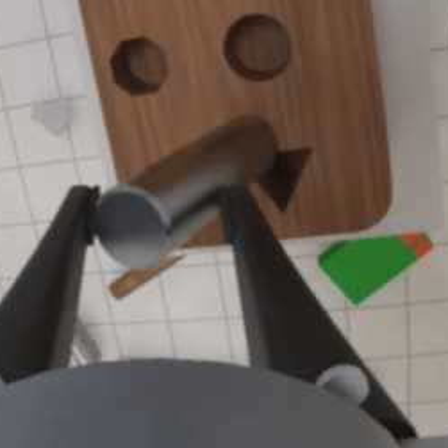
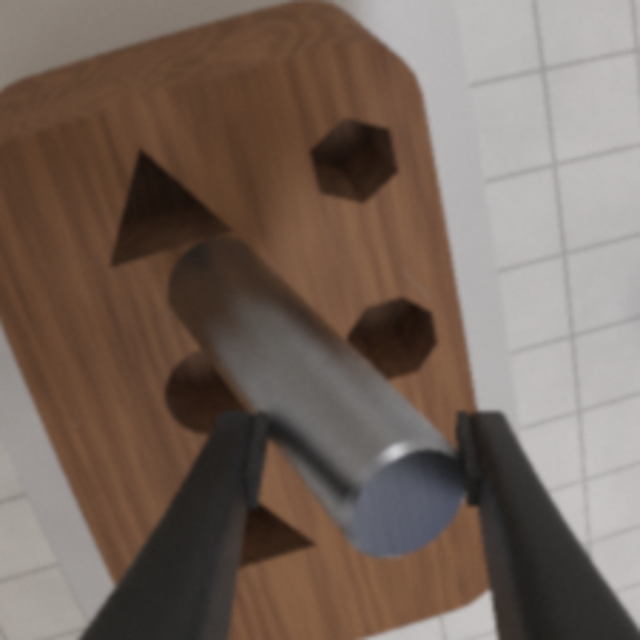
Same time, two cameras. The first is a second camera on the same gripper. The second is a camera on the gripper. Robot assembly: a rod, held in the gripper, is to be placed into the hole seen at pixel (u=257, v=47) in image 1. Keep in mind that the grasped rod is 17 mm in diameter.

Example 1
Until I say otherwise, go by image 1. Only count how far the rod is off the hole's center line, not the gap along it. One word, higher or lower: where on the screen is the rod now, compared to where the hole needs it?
lower
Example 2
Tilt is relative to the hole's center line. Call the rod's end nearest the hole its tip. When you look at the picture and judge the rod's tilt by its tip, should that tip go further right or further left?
The tip should go further left.
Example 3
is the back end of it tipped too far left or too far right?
left
